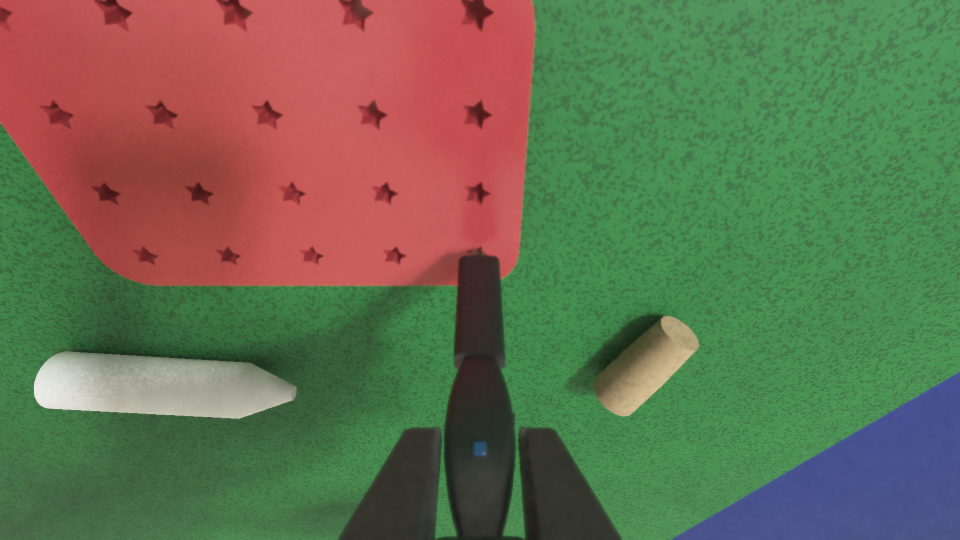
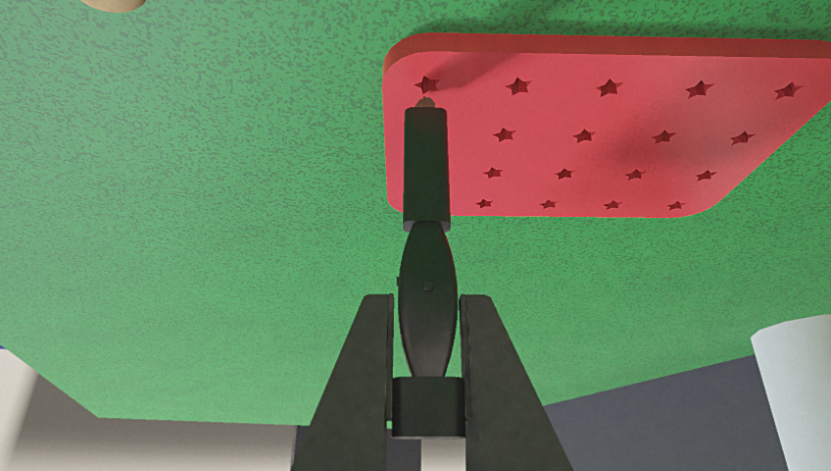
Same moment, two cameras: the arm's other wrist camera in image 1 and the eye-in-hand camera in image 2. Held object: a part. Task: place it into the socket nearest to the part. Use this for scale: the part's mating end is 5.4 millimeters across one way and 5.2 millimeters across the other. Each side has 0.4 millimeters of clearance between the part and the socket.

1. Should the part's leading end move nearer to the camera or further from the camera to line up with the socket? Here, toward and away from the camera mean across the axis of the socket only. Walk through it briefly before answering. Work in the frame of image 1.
Image 1: tip at [479, 252], socket at [477, 255]
Image 2: tip at [425, 99], socket at [427, 85]
Let g be the gap along the axis, d the offset away from image 1's camera, and s the offset to the right in image 1
s ≈ 0.5 mm
In image 1 it looks -1.0 mm out along the axis: 0.62 g + 0.79 d = -1.0
In image 2 it looks 3.4 mm out along the axis: 0.74 g - 0.68 d - 0.04 s = 3.4
Solving: g = 2.0 mm, d = -2.8 mm
=> Further

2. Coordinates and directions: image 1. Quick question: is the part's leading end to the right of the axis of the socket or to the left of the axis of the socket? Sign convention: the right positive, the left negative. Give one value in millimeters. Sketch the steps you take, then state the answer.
Tip at [479, 252], socket at [477, 255]
Gap along the axis ≈ 2.1 mm
Pushed straight in, it lands at [479, 247]
Its miss has a component of 1.8 px to the right
Scale that way ≈ 3.68 px/mm
Offset = 1.8 / 3.68 = 0.5 mm
=> +0.5

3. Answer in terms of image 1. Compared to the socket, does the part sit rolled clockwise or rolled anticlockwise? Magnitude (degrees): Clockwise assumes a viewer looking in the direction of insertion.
0 degrees

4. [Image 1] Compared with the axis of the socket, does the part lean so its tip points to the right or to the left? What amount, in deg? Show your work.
Tip at [479, 252]
50 mm back along its center line: [479, 424]
If it were straight, that would be at [478, 423]
The difference has a component of 0.9 px to the right
At about 5.58 px/mm, that's 0.9 / 5.58 = 0.2 mm
Its tail end leans asin(0.2 / 50) = 0° that way
=> 0 degrees

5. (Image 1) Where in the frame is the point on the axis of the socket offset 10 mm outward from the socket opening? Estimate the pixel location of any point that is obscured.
[477, 280]

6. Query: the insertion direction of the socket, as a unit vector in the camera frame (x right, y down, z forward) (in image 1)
[0.00, -0.64, 0.77]

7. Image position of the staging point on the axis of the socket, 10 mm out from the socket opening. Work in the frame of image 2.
[428, 117]

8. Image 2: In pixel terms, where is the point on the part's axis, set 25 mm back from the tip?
[426, 183]

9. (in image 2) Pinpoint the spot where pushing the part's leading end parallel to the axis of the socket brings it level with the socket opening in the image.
[425, 93]
